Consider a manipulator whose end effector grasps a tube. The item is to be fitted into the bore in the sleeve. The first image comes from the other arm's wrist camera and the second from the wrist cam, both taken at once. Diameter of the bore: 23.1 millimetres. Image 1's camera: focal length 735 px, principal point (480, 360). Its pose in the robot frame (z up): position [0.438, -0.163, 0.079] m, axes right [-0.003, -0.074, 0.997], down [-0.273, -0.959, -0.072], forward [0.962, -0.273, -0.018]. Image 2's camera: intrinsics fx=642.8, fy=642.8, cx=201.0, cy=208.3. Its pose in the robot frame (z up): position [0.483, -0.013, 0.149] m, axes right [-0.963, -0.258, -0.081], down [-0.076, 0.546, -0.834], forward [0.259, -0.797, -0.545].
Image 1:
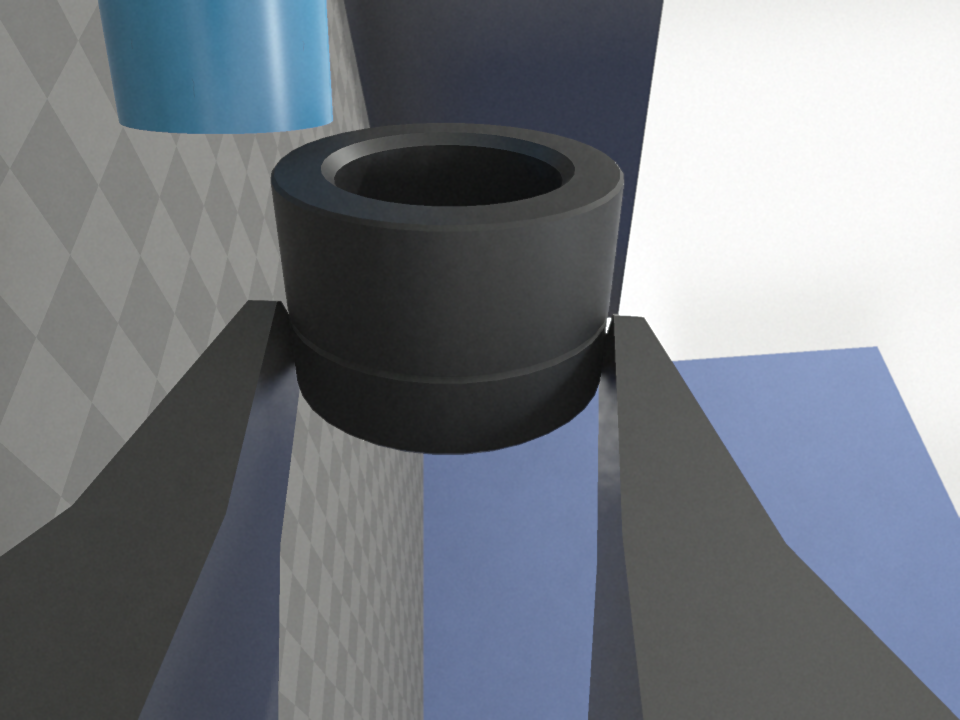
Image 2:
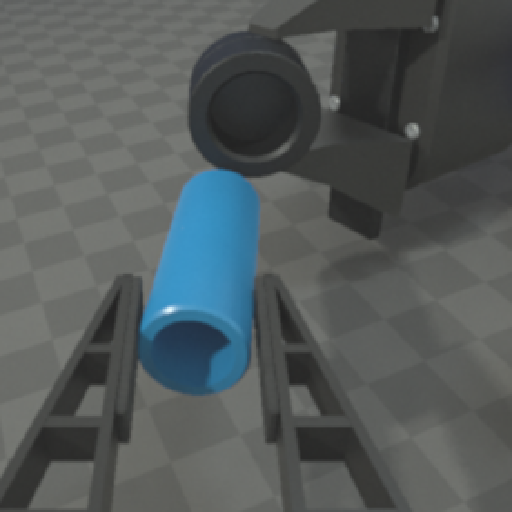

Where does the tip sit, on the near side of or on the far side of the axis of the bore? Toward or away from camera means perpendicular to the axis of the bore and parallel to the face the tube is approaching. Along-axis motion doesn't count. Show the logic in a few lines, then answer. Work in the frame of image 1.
Image 1: tip at (230, 119), bore at (448, 163)
Image 2: tip at (219, 206), bore at (254, 118)
Let g be the gap along the axis, d the offset away from image 1's camera, and s the offset to the right in image 1
s ≈ -22.4 mm
In image 1 it looks 4.7 mm out along the axis: 0.96 g + 0.28 d + 0.04 s = 4.7
In image 2 it looks -14.5 mm across the axis (right is positive): -1.0 d - 0.02 s = -14.5
Solving: g = 1.5 mm, d = 14.9 mm
=> Far side
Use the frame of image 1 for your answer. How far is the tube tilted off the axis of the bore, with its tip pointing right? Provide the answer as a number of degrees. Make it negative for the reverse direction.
-2
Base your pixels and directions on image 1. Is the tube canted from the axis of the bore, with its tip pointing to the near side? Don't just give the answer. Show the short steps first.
If it were straight, the tube would be seen about 77° from end-on
It's seen about 83° from end-on
Its rear end leans 83 - 77 = 6° to the far side, so its tip points to the near side
=> Yes
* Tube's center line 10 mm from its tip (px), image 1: (219, 21)
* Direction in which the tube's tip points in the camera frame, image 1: [-0.03, 0.91, 0.42]
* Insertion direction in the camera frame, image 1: [-0.02, 0.86, 0.52]
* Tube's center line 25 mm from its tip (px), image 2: (210, 254)
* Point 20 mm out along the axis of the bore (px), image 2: (260, 147)
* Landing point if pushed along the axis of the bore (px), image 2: (219, 204)
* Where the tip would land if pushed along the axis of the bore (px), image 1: (232, 133)
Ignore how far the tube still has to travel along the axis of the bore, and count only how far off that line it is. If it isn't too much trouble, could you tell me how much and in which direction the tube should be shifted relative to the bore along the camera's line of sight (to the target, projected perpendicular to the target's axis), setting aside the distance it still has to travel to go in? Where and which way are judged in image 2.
24.0 mm toward the camera
